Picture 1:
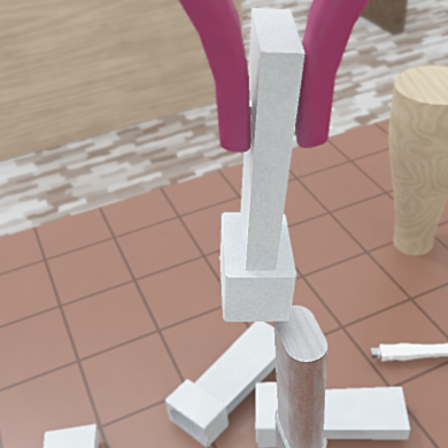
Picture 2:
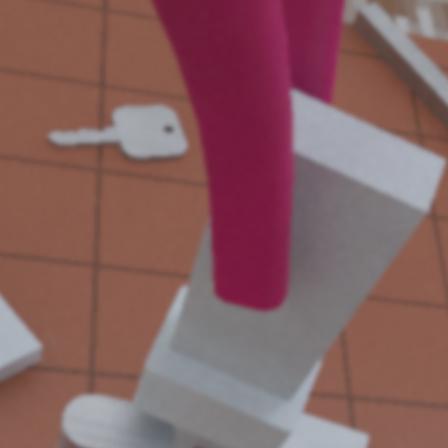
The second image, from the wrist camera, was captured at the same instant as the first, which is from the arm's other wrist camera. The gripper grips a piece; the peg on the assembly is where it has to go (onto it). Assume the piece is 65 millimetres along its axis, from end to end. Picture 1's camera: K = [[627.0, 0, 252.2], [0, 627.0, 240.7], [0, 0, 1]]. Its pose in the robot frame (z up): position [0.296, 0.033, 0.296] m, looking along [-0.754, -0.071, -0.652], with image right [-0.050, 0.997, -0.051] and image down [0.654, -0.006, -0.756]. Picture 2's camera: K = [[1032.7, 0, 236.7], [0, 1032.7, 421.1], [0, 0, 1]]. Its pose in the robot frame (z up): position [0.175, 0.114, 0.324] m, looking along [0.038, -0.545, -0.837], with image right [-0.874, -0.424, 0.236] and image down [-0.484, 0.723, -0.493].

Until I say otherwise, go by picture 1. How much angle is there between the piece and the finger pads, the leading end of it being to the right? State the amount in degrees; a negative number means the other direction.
-6

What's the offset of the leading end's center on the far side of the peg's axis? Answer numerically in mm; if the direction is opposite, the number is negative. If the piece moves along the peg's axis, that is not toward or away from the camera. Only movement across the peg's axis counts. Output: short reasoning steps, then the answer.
Picture 1: leading end at (253, 287), peg at (300, 332)
Picture 2: leading end at (217, 396), peg at (119, 426)
Let g be the gap along the axis, d the offset away from picture 1's camera, and s the offset to the right in picture 1
s ≈ -10.9 mm
In picture 1 it looks 11.0 mm out along the axis: 0.65 g + 0.75 d + 0.04 s = 11.0
In picture 2 it looks 13.7 mm across the axis (right is positive): 0.98 d - 0.22 s = 13.7
Solving: g = 4.3 mm, d = 11.5 mm
=> +11.5

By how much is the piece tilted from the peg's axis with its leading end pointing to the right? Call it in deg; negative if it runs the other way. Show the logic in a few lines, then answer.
Leading end at (253, 287)
50 mm back along its center line: (269, 102)
If it were straight, that would be at (240, 106)
The difference has a component of 29.6 px to the right
At about 5.09 px/mm, that's 29.6 / 5.09 = 5.8 mm
Its upper end leans asin(5.8 / 50) = 7° that way, so its leading end points to the left
=> -7

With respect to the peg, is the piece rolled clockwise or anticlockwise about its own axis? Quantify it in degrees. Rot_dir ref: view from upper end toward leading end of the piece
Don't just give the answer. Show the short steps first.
Across its leading end, its midline runs from (221, 287) to (284, 287)
Matched to the peg, that would run from (222, 292) to (283, 282)
So it's rolled about 13° clockwise
=> Clockwise, 13°

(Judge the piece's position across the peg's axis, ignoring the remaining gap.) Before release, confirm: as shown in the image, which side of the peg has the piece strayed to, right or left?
Left

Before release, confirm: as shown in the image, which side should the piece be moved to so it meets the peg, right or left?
Right

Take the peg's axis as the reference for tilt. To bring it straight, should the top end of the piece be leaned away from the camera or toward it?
Lean it 2 degrees toward the camera.

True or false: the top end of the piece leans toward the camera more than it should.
False
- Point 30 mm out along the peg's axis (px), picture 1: (299, 235)
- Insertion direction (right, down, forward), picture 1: [0.05, 0.76, 0.65]
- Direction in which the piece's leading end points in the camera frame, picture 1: [-0.07, 0.78, 0.63]
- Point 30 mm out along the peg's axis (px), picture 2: (151, 317)
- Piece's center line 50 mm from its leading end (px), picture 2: (304, 221)
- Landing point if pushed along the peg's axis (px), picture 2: (212, 408)
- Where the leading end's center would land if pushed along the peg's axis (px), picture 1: (254, 298)
